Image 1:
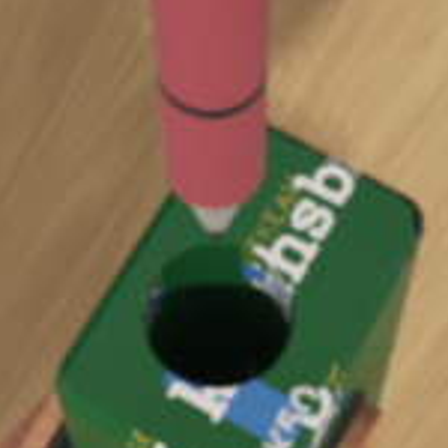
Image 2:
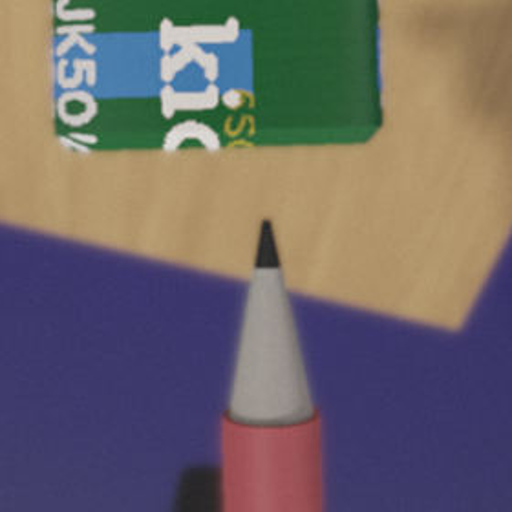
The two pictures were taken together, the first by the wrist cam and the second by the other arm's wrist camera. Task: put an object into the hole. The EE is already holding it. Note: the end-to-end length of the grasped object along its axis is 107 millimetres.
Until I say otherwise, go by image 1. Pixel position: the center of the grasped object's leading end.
(216, 235)
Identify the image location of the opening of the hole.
(218, 314)
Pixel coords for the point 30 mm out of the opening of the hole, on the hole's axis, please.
(215, 197)
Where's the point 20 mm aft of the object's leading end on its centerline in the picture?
(214, 153)
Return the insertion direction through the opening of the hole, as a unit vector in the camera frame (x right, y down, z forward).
[0.00, 0.51, 0.86]
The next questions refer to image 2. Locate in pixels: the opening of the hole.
(233, 142)
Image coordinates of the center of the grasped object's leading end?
(266, 218)
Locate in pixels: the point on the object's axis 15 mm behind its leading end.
(270, 382)
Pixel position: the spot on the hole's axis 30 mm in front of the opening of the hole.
(242, 486)
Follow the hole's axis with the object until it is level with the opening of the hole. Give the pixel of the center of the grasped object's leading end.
(264, 140)
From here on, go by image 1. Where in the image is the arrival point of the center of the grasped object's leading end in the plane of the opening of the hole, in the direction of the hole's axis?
(216, 262)
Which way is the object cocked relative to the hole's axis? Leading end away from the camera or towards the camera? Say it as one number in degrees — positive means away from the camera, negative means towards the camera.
0
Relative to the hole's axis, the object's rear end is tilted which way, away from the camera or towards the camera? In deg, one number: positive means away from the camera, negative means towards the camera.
0
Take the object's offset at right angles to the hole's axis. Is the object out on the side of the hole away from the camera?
Yes
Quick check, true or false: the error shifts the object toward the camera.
False
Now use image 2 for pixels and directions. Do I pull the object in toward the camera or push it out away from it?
Pull it in toward the camera, 5 mm.
